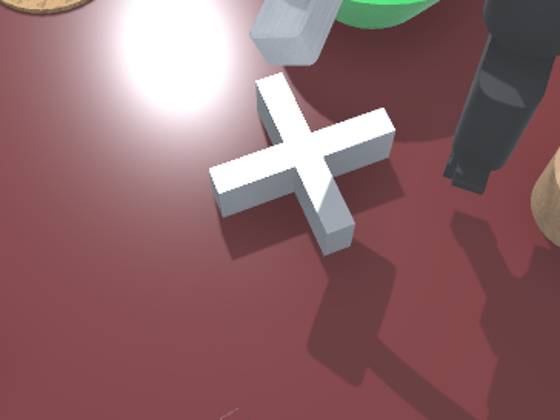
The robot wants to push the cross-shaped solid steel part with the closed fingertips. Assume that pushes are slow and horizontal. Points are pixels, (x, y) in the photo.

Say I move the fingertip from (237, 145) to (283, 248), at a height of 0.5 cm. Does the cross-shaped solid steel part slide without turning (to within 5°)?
No.
